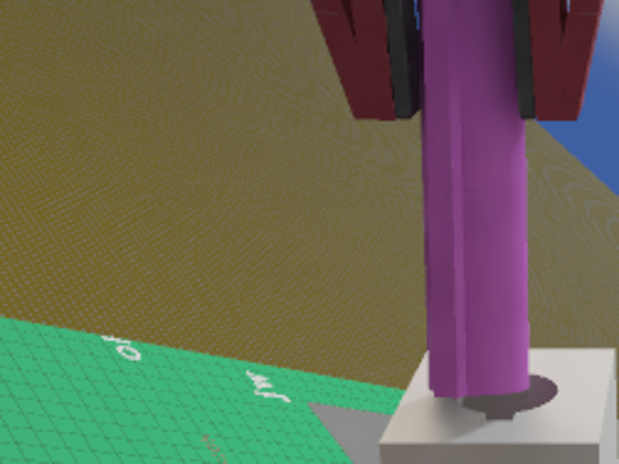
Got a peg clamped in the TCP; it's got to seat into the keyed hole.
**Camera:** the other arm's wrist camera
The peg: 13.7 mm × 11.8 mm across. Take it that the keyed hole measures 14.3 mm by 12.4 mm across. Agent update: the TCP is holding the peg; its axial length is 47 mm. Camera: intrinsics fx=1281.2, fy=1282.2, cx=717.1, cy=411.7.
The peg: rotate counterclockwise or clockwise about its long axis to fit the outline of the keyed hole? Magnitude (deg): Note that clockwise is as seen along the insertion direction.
counterclockwise, 19°
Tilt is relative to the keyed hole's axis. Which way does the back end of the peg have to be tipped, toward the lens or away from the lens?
Toward the lens
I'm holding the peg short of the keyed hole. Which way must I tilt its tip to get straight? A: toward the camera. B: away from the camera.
B
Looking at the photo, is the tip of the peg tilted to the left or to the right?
To the left.
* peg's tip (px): x=479, y=387
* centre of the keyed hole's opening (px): x=506, y=392
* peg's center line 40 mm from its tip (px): x=471, y=39
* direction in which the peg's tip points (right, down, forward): [-0.01, 0.98, 0.18]
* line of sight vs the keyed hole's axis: 67°
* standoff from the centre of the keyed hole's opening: 1.6 mm
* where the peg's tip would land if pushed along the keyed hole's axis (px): x=480, y=399
